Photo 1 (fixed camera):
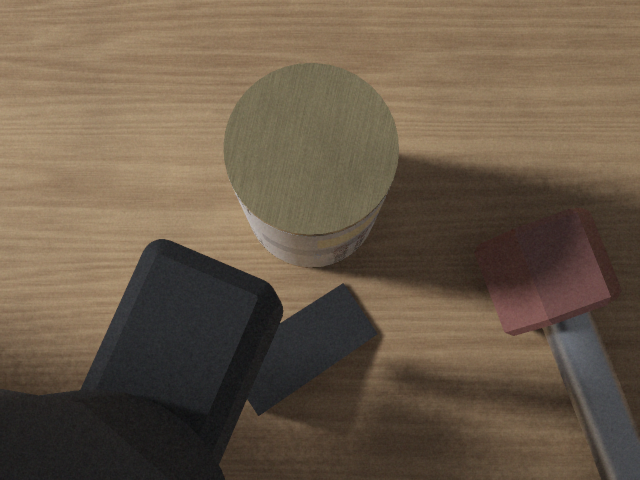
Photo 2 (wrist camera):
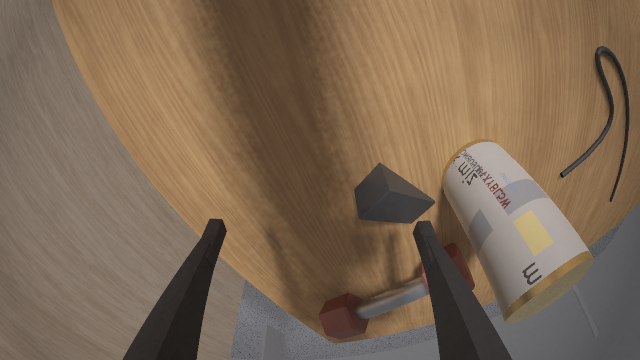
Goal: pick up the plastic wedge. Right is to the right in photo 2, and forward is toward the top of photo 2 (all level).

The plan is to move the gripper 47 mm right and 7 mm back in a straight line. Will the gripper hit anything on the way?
Yes.
